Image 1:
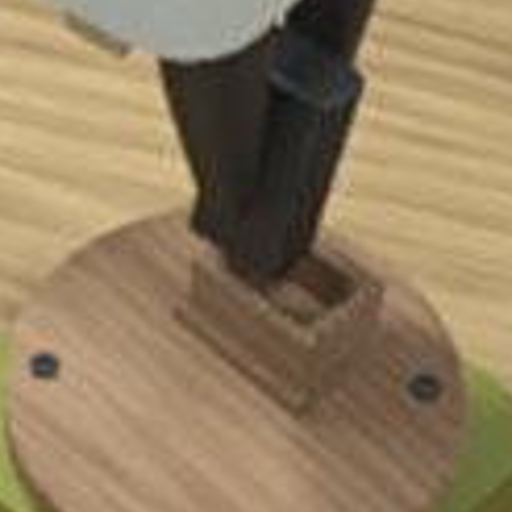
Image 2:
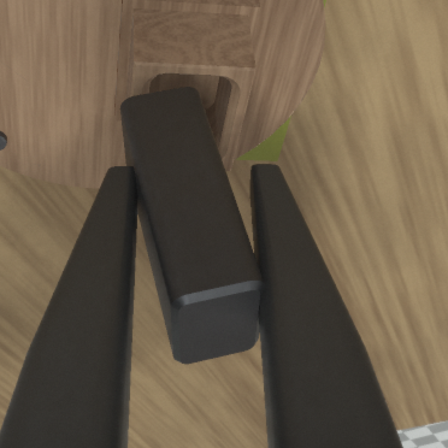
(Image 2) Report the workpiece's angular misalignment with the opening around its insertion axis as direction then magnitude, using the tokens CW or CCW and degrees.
CCW 7

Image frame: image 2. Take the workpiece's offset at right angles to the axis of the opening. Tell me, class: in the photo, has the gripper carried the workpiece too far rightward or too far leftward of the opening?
It has carried it too far leftward.

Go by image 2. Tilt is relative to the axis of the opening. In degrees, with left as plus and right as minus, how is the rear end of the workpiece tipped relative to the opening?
-10°

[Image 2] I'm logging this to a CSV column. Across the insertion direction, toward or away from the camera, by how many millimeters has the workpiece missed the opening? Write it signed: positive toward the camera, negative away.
6.4

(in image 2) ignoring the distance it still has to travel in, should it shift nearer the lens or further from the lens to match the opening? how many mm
further from the lens, 6.4 mm

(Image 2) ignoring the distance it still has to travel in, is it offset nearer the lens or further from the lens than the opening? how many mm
nearer the lens, 6.4 mm
